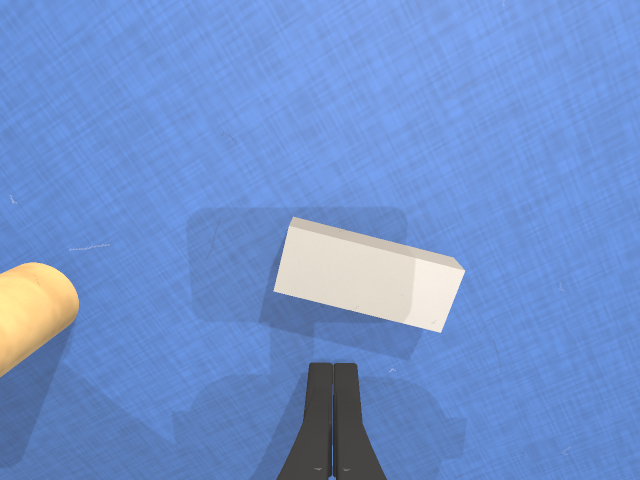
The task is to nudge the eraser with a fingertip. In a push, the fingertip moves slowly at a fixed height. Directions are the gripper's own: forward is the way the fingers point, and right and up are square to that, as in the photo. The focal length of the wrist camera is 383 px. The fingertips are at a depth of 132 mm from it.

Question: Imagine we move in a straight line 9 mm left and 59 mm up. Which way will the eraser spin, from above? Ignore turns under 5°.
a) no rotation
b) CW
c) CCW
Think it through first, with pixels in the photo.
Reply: The push goes from (333, 386) to (304, 221).
In the photo, it goes mostly up.
The center of mass is at (366, 273).
The push's line passes left of the center of mass.
Pushing up, left of the center of mass, turns it clockwise.
Answer: b
